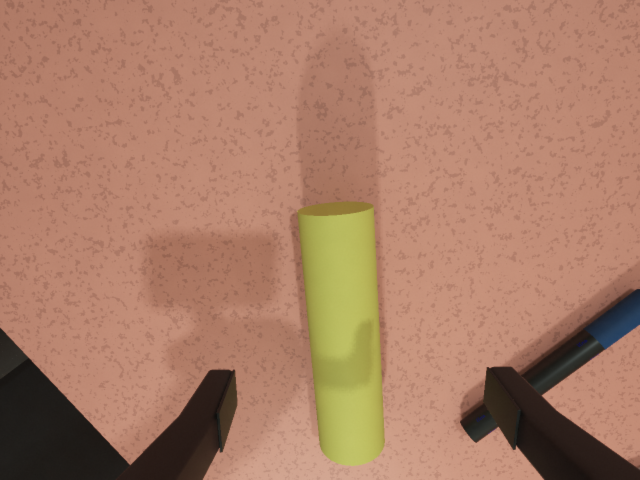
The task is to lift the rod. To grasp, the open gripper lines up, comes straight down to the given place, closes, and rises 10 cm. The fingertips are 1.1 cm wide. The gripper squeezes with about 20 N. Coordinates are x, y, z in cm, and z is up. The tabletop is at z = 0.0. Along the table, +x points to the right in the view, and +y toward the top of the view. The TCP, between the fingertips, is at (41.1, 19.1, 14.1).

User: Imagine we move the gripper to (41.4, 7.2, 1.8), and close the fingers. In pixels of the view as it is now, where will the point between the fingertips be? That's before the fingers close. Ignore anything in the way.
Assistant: (341, 433)

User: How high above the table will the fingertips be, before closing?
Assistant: 1.8 cm

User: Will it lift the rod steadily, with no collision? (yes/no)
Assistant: yes

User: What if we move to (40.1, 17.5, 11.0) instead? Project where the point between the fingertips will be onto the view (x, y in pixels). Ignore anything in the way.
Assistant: (321, 374)

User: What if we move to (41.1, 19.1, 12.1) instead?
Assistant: (354, 349)

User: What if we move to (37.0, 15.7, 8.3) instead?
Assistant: (249, 373)

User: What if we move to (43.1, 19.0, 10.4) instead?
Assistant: (405, 328)

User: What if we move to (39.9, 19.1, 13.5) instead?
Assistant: (313, 372)

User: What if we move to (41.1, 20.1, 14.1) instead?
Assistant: (361, 353)

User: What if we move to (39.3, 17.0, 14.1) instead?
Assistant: (294, 452)

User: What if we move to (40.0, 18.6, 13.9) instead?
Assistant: (317, 397)
